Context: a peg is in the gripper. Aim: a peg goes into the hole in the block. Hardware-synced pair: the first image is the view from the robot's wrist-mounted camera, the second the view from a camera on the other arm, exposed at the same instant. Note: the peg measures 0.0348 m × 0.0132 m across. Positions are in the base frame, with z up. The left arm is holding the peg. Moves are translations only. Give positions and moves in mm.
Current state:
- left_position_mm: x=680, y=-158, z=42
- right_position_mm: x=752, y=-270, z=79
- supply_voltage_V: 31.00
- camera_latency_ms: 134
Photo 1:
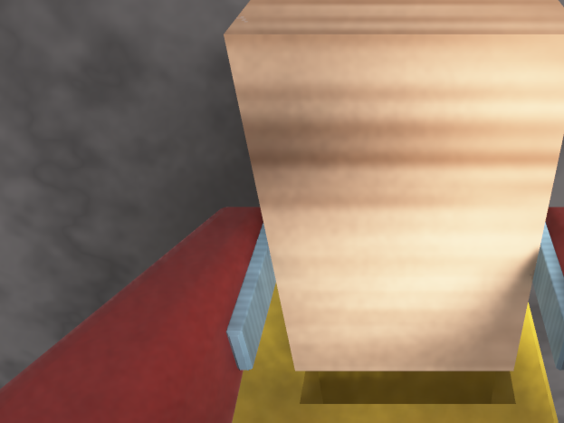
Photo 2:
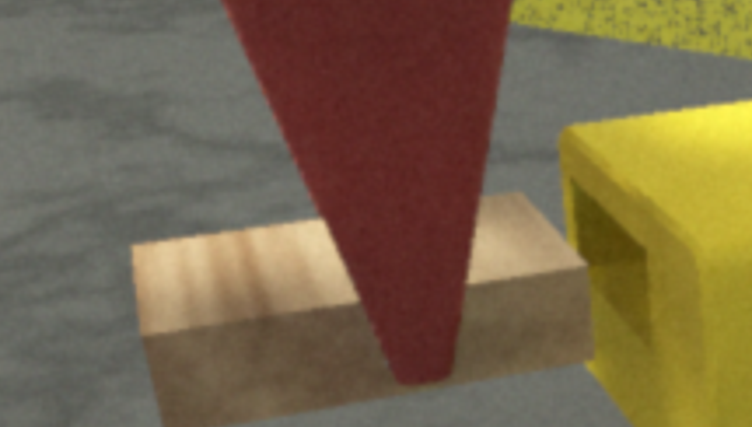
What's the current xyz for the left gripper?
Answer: x=680, y=-158, z=42

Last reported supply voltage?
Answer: 31.00 V

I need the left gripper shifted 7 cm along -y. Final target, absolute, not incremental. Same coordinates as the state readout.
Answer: x=680, y=-228, z=42
